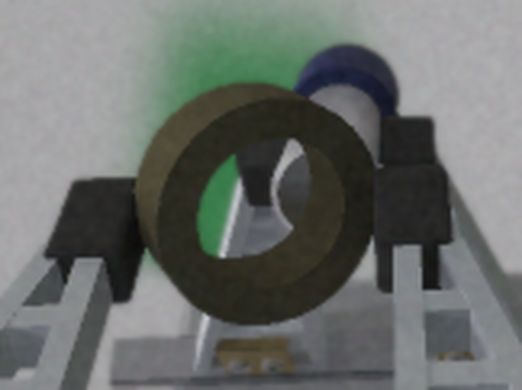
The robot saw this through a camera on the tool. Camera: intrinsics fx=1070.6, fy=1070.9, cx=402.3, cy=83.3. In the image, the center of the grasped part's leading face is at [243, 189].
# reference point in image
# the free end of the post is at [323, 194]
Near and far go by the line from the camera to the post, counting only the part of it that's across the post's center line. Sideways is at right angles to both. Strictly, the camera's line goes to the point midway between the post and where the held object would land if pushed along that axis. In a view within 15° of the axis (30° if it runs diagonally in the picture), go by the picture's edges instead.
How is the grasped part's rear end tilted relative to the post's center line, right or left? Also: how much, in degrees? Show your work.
Leading end at [243, 189]
10 mm back along its center line: [269, 210]
If it were straight, that would be at [232, 210]
The difference has a component of 34.4 px right
At about 7.93 px/mm, that's 34.4 / 7.93 = 4.3 mm
Its rear end leans asin(4.3 / 10) = 25° that way, so its leading end points left
Answer: 25° right
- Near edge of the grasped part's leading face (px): [275, 84]
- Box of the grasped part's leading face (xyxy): [133, 81, 343, 293]
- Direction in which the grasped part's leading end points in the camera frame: [-0.46, -0.18, 0.87]
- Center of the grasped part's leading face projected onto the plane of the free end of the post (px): [251, 173]
